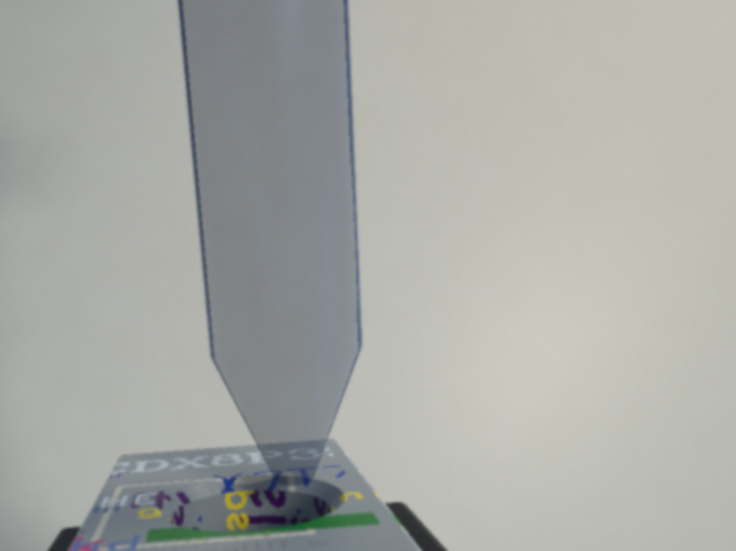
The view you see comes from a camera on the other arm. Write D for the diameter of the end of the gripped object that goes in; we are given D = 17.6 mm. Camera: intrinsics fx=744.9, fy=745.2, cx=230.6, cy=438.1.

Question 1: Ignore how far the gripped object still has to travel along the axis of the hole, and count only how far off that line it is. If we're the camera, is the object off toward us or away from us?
away from us
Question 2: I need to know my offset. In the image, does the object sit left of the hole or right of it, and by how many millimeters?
Right of it, 5.4 mm
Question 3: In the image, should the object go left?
Yes
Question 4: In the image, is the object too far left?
No
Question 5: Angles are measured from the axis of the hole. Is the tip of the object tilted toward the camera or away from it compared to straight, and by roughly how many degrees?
Away from the camera, 2.5°
